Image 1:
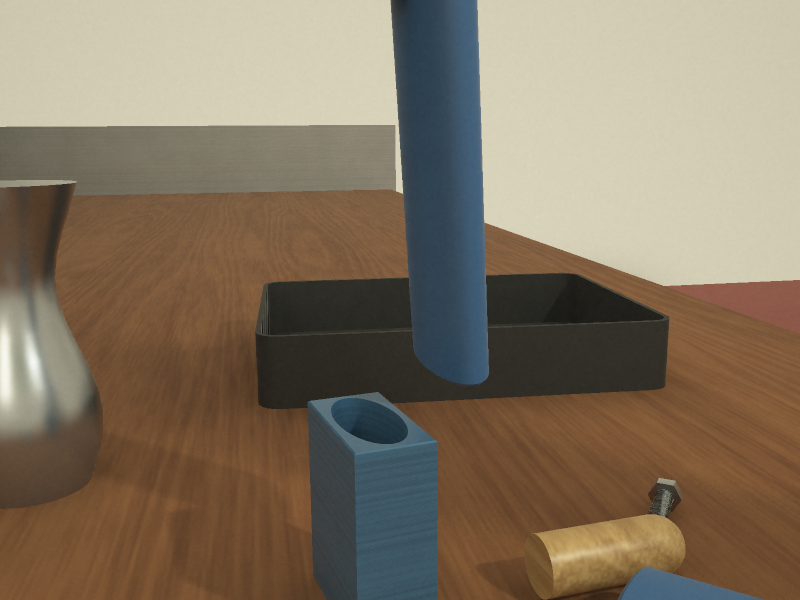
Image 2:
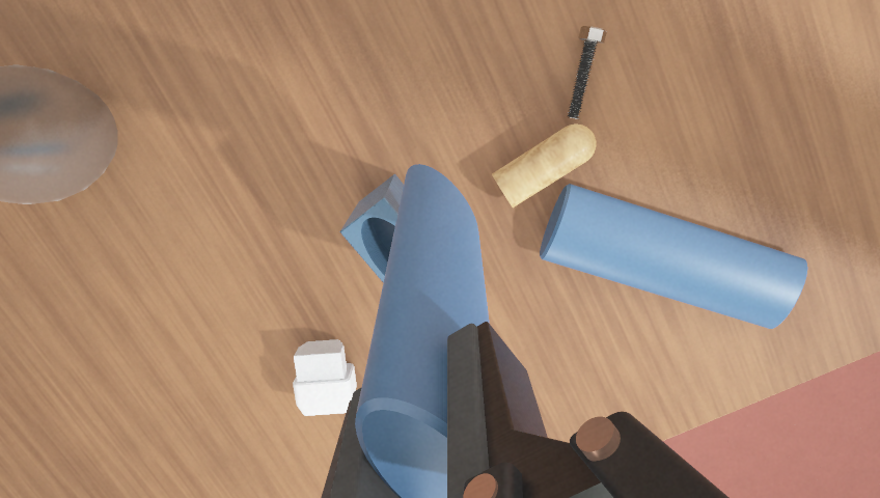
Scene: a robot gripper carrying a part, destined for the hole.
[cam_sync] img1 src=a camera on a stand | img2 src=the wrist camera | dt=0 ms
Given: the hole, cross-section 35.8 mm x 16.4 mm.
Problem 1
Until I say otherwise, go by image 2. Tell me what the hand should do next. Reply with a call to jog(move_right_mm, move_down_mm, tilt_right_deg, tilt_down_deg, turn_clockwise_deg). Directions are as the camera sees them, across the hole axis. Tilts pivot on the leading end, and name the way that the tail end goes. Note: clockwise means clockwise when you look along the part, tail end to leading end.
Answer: jog(-16.5, 21.1, 1, -9, -2)
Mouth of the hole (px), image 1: [368, 419]
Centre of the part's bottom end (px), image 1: [449, 361]
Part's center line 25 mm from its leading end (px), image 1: [445, 274]
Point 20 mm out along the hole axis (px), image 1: [366, 342]
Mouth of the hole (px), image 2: [397, 257]
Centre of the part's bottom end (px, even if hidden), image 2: [442, 206]
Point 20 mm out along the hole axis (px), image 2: [393, 275]
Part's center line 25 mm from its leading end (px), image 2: [442, 237]
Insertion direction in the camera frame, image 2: [-0.01, -0.29, 0.96]
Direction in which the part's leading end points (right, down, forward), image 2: [0.00, -0.43, 0.90]
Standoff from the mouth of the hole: 0.0104 m
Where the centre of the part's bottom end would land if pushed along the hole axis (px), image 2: [442, 200]
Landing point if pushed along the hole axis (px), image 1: [449, 398]

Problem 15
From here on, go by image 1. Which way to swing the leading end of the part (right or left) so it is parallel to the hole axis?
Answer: Left
